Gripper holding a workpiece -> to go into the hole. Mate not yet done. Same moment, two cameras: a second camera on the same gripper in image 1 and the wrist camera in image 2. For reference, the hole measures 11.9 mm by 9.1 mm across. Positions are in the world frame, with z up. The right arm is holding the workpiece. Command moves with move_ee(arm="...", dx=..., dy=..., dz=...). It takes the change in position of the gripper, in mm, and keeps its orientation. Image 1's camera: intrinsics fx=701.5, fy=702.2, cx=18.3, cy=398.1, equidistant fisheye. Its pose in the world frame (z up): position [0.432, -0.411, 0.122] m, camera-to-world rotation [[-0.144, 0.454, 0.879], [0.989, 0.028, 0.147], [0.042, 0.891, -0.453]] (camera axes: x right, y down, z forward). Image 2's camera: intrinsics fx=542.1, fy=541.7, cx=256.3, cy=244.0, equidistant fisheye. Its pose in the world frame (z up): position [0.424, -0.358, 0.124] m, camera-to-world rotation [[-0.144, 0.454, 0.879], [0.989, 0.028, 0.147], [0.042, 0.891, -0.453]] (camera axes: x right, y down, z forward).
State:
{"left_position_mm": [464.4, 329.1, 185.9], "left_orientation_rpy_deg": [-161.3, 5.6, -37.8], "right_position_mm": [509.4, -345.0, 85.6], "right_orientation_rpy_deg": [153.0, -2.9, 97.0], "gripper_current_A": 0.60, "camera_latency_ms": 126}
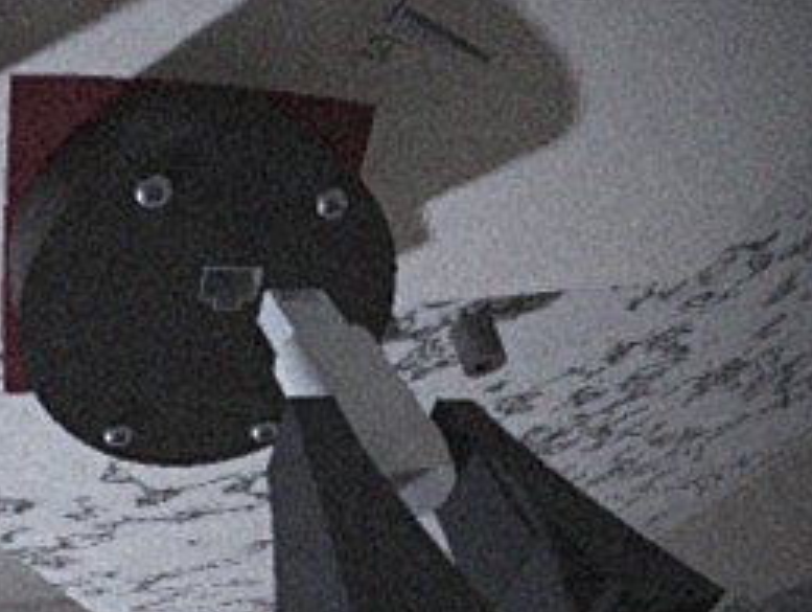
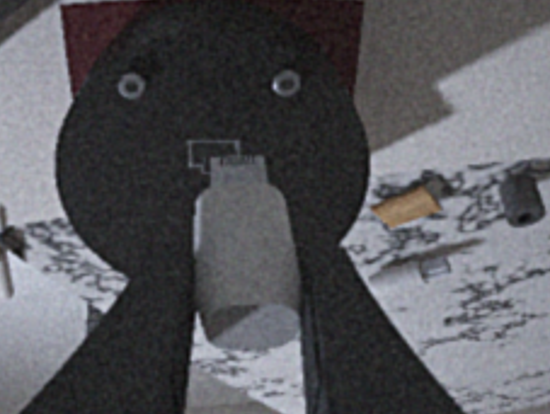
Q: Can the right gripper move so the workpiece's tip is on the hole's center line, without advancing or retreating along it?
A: move_ee(arm="right", dx=5.6, dy=-4.9, dz=2.2)
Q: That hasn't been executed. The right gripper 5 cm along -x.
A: move_ee(arm="right", dx=-50.0, dy=0.0, dz=0.0)
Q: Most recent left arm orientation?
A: [-161.3, 5.6, -37.8]
